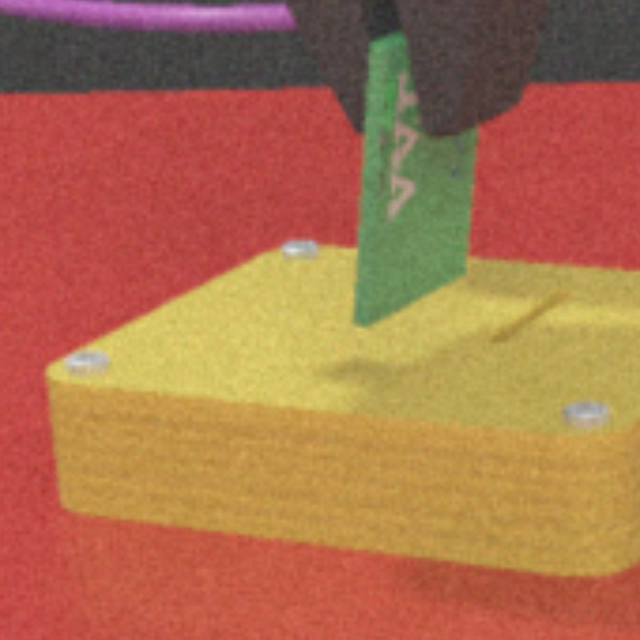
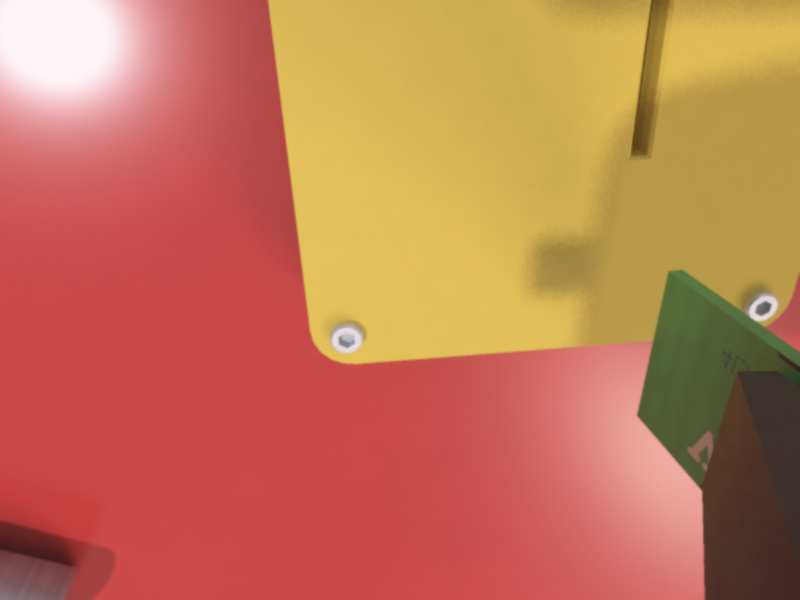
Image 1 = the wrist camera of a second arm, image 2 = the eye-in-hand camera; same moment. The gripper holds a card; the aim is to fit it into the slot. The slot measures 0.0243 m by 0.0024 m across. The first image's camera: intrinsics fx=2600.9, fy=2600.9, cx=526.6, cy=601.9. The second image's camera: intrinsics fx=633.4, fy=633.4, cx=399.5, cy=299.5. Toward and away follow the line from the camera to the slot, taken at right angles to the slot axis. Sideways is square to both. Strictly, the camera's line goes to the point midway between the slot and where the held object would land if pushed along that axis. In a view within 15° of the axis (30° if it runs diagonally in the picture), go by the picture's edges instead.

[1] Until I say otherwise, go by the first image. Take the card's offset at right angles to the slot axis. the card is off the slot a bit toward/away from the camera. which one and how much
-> toward, 33.1 mm
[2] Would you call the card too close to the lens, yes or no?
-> Yes
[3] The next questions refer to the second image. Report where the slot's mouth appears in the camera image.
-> (652,65)
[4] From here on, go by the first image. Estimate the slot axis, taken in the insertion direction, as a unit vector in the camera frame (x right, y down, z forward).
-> [0.03, 0.92, 0.38]
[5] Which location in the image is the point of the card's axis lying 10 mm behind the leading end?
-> (417,216)
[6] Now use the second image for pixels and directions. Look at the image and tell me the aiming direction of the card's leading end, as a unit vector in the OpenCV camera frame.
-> [-0.21, -0.46, 0.86]
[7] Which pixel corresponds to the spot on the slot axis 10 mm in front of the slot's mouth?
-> (689,77)
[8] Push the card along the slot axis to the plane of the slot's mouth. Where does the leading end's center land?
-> (624,305)
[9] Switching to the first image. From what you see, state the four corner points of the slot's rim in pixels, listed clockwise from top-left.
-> (482,340), (557,289), (574,290), (500,342)
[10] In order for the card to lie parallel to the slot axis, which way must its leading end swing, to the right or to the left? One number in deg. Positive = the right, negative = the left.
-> 7.1
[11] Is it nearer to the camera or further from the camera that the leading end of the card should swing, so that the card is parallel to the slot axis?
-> nearer
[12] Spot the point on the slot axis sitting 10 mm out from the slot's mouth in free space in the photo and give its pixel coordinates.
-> (527,239)
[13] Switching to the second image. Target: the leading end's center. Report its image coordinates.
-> (657,346)
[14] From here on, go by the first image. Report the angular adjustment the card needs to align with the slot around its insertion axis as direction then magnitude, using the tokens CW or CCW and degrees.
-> CCW 2.4
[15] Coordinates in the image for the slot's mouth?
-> (530,314)
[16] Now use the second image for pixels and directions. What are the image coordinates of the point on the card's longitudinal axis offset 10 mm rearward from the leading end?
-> (701,387)
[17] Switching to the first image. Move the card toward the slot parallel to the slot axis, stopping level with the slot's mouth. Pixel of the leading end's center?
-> (415,398)
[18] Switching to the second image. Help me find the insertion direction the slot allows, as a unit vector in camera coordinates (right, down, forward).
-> [-0.08, -0.47, 0.88]
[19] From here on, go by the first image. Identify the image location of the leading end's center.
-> (410,300)
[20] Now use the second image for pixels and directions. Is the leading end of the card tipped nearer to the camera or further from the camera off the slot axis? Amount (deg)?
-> nearer, 6.1°
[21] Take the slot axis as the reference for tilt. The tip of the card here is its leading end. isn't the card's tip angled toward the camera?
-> yes
